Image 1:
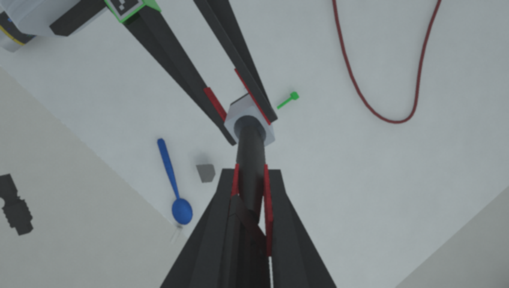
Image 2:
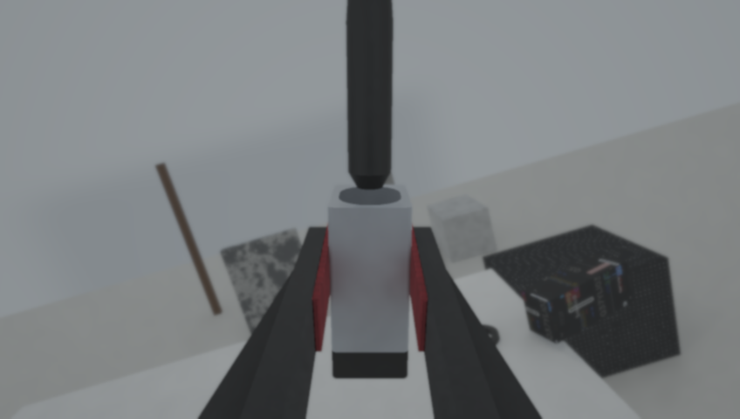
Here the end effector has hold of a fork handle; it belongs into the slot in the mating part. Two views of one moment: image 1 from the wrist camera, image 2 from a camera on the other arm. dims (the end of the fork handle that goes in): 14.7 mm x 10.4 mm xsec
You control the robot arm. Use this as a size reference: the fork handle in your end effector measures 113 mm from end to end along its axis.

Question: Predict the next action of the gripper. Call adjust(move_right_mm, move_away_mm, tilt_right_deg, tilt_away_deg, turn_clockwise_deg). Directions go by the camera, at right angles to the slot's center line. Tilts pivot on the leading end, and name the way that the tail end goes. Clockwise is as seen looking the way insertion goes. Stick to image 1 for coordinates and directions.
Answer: adjust(-1.0, -1.6, 0, 0, -3)

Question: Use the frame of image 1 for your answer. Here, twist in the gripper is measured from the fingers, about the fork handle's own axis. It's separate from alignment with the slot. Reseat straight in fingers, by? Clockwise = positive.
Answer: +31°

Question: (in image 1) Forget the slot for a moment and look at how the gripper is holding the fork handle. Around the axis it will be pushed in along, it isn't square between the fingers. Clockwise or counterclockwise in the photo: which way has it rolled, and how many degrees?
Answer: counterclockwise, 31 degrees
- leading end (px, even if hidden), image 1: (251, 136)
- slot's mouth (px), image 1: (250, 132)
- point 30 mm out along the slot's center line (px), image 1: (249, 153)
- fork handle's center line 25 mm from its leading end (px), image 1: (251, 154)
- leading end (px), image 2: (370, 185)
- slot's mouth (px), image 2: (369, 194)
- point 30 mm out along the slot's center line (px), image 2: (369, 65)
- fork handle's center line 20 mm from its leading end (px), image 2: (370, 102)
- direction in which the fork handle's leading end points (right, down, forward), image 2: [0.00, 0.96, 0.27]
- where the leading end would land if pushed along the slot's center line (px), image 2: (370, 193)
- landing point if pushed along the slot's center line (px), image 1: (251, 134)
